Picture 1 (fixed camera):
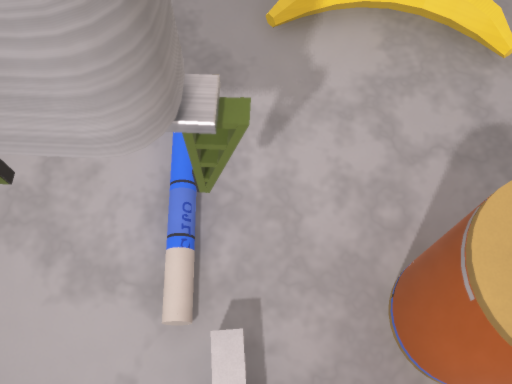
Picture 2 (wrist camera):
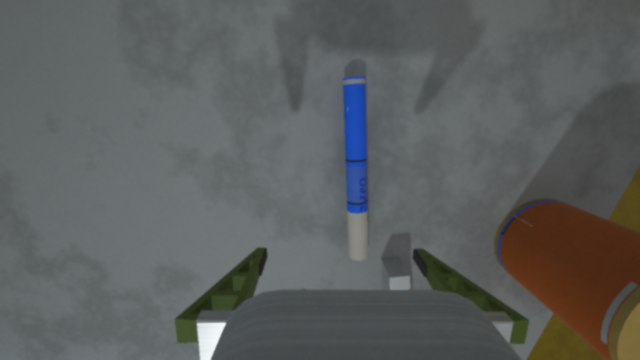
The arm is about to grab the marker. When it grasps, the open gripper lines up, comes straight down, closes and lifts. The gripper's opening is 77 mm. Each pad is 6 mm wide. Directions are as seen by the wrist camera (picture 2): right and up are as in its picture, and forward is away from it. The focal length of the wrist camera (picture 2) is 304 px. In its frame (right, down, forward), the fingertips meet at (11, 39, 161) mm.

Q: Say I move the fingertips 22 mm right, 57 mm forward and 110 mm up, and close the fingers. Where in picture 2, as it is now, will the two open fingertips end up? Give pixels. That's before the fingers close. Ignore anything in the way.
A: (312, 78) and (419, 80)

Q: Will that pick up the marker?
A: Yes.
